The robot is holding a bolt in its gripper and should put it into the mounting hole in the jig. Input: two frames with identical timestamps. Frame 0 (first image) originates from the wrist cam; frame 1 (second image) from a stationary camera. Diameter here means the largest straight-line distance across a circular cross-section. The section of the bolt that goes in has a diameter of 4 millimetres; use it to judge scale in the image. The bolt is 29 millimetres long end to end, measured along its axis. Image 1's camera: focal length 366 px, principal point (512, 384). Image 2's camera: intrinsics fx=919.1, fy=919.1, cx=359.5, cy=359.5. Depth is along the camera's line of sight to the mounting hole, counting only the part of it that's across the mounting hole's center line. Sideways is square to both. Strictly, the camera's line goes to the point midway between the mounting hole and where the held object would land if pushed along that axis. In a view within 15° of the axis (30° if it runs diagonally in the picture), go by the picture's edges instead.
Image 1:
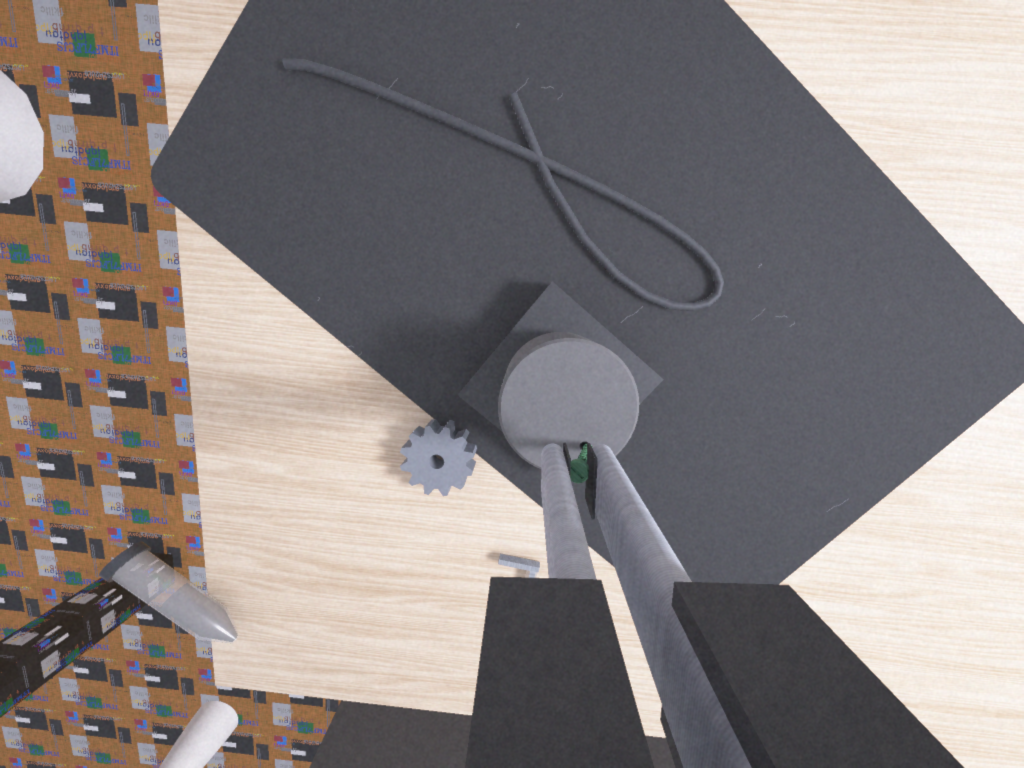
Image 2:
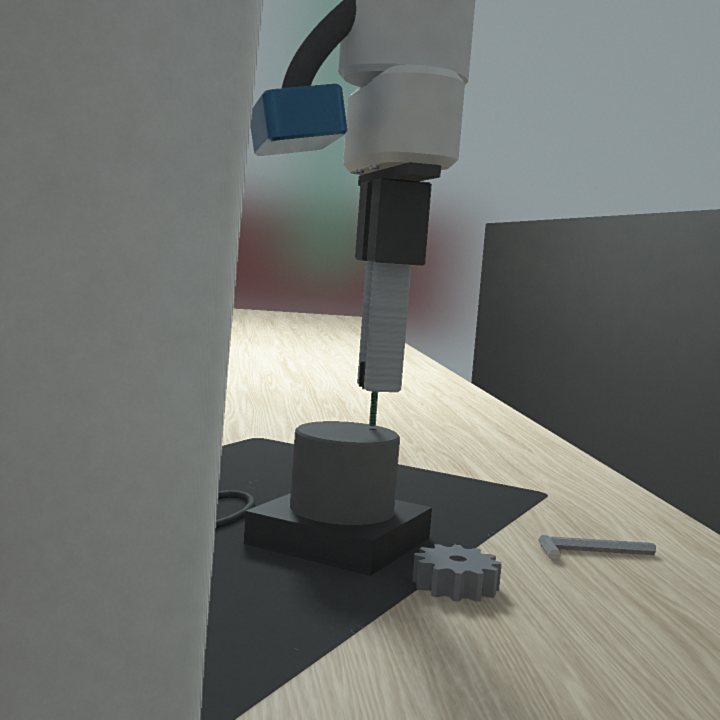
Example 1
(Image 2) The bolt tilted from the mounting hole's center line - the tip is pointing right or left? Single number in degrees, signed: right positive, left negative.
0.3

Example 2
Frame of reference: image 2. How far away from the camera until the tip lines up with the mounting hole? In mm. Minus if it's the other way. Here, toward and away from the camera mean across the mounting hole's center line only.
-1

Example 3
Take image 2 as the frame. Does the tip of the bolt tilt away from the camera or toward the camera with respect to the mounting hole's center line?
away

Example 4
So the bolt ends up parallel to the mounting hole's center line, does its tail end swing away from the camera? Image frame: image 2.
yes
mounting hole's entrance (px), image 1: (584, 446)
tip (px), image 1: (588, 448)
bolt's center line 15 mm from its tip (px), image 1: (583, 459)
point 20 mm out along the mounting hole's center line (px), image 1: (593, 466)
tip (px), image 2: (372, 424)
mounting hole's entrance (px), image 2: (372, 429)
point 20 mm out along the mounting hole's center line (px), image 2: (375, 393)
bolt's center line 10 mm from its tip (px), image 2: (373, 408)
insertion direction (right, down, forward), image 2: [-0.07, 0.99, 0.12]
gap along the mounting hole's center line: 2 mm
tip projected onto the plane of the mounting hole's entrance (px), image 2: (372, 428)
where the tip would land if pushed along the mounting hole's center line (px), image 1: (587, 446)

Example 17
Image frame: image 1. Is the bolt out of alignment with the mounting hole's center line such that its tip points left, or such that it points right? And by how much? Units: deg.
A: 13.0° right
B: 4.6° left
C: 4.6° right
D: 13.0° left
A
